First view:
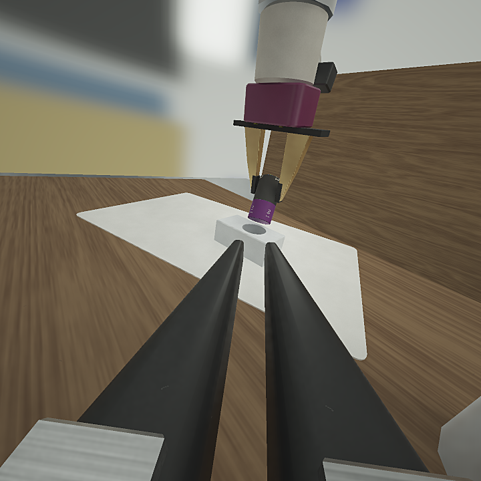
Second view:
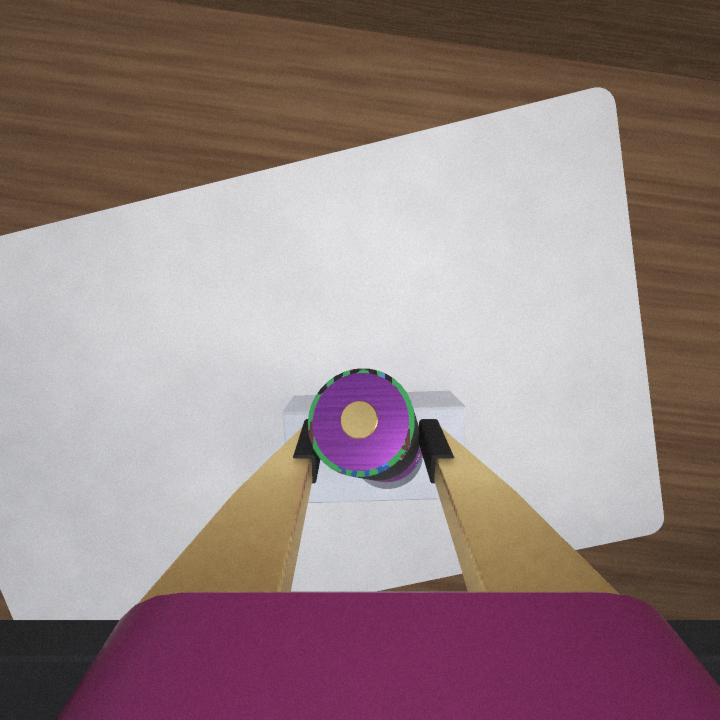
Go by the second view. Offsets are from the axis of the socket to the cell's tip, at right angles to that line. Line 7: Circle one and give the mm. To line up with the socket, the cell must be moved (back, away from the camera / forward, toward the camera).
Back, away from the camera, 10.1 mm

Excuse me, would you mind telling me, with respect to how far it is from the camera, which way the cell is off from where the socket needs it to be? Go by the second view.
Too near the camera

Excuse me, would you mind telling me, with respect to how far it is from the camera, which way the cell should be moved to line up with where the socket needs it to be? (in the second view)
Farther from the camera

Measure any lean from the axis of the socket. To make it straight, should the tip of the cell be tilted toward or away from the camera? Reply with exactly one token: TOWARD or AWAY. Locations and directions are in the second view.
TOWARD

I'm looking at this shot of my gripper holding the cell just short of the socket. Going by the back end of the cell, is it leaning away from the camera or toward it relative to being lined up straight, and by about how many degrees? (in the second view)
Toward the camera, 30°

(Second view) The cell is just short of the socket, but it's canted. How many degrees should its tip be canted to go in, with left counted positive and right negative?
+6°

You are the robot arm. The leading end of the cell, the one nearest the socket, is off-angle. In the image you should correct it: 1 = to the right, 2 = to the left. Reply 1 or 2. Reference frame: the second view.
2

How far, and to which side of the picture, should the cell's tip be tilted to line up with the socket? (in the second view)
6° to the left
